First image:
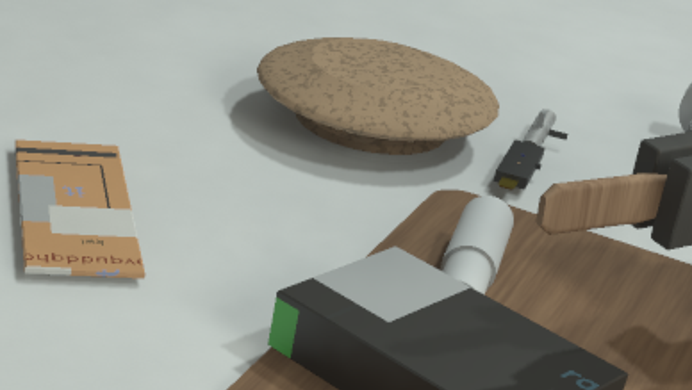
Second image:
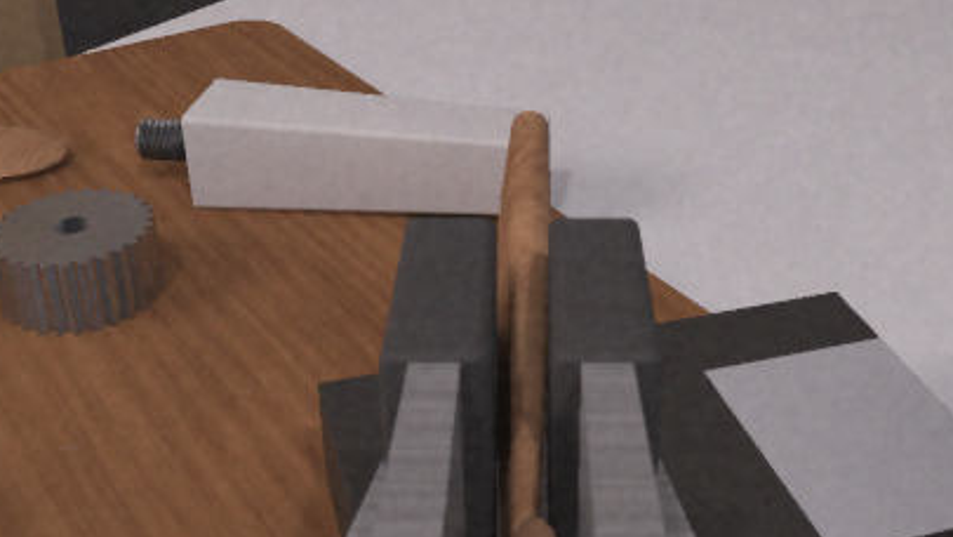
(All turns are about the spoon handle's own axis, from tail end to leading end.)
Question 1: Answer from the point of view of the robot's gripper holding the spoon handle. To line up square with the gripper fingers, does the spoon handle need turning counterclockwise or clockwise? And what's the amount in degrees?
Counterclockwise, 8.4°
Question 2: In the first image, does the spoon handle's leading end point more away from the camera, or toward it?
Toward
